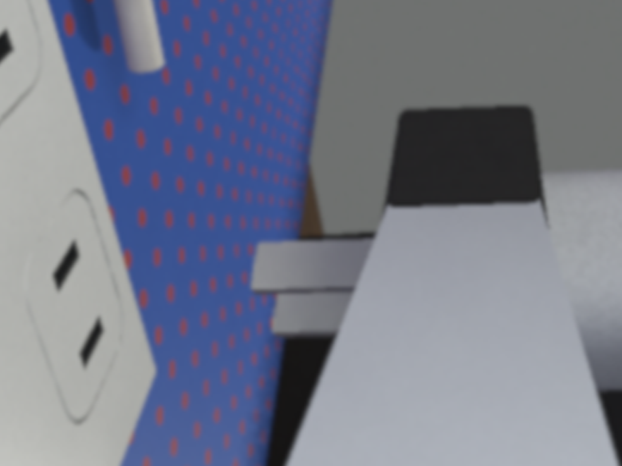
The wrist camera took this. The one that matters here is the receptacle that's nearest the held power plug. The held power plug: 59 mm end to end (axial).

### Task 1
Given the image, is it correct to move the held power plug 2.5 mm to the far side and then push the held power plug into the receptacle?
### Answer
No. Tilt the held power plug's rear end 2.3 degrees toward the top of the picture, pivoting on its tip. Roll it 25.4 degrees clockwise, as seen from its rear end. Then make that move, and guide it straight in.
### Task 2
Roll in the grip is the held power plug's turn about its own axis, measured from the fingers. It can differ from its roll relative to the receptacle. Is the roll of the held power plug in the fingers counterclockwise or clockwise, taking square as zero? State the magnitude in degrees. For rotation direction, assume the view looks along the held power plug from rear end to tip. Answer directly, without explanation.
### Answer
24.6 degrees counterclockwise
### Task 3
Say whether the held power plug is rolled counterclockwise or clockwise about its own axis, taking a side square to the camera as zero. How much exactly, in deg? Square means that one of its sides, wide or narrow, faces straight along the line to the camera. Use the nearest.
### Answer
25.9 degrees clockwise
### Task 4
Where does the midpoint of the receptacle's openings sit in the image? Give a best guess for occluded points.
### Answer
[79, 304]
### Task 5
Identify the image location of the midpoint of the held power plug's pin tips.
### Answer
[265, 291]
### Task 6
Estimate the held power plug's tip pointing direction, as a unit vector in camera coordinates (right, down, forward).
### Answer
[-1.00, 0.03, -0.01]
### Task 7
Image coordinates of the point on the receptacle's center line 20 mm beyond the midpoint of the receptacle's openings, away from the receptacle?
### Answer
[233, 293]
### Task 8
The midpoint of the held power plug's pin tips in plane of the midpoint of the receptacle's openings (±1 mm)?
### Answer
no
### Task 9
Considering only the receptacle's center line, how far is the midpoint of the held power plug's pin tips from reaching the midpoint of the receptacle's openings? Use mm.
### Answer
24.6 mm
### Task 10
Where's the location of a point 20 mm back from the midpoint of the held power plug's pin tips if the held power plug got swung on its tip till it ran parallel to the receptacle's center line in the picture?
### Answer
[421, 280]
